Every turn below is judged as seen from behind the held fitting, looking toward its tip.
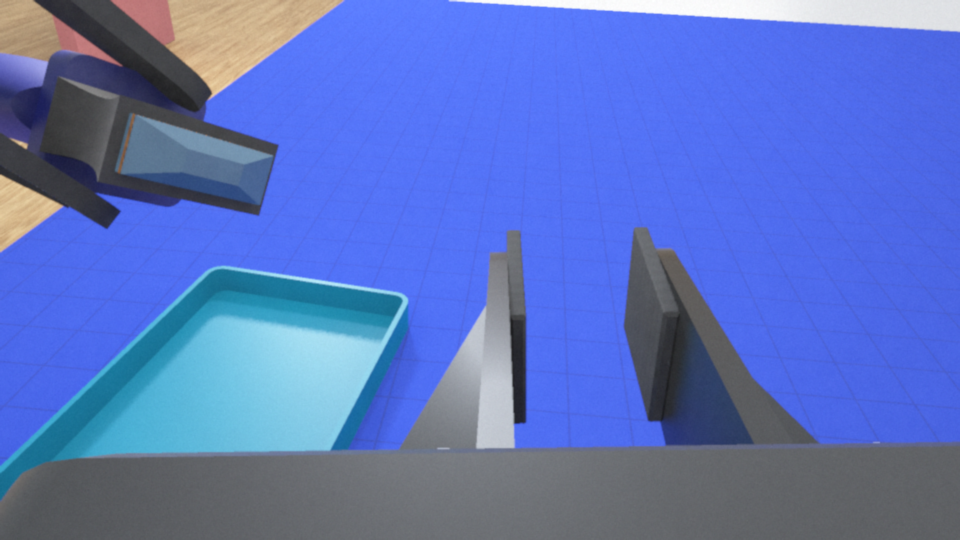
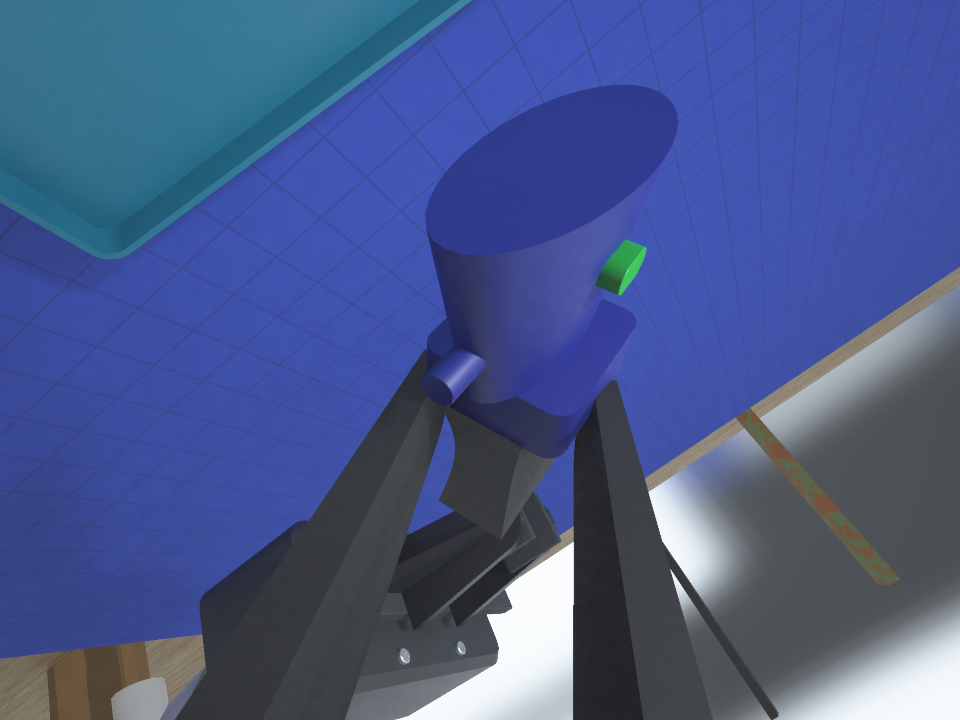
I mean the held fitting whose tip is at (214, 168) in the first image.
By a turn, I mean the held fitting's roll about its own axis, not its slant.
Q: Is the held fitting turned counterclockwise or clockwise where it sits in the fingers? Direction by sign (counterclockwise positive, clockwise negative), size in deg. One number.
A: -23.2
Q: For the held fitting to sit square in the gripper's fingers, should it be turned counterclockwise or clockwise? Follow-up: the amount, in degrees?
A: 23.2° counterclockwise
